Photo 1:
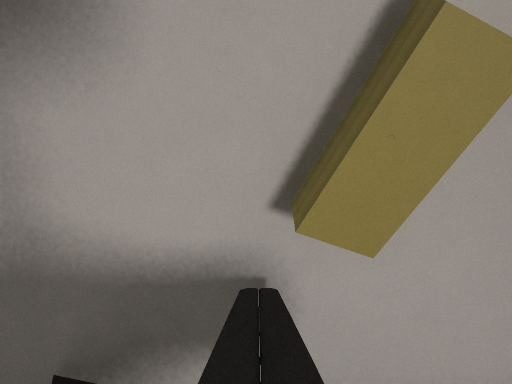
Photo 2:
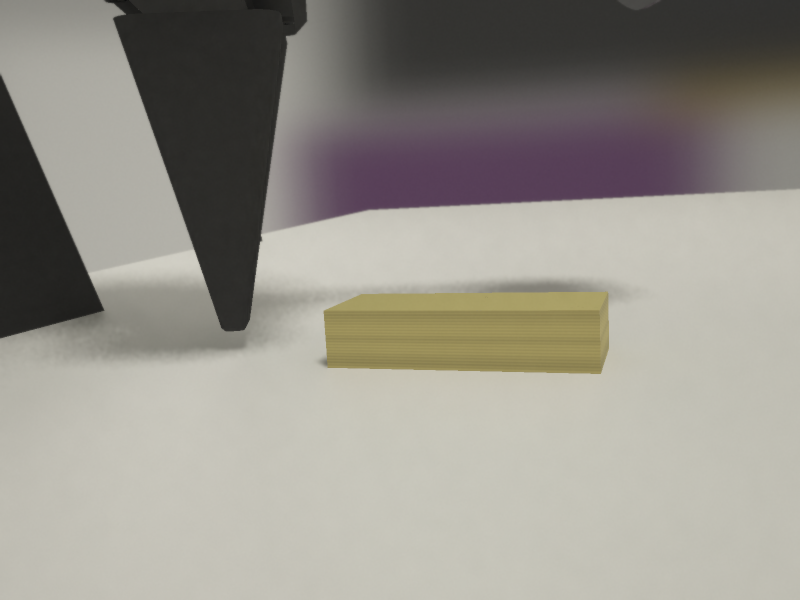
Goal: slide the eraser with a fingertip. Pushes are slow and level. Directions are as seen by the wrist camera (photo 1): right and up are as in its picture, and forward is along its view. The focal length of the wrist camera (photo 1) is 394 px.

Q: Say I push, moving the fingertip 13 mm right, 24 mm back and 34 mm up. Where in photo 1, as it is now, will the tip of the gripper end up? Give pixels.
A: [309, 184]

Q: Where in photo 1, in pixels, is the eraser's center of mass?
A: [393, 142]

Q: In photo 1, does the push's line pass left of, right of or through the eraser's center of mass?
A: Left of it

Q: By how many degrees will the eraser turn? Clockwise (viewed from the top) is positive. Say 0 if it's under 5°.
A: 9

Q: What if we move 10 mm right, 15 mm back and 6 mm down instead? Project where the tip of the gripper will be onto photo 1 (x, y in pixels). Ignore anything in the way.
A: [295, 327]

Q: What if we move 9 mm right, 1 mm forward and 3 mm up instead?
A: [287, 282]

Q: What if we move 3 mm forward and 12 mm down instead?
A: [258, 328]
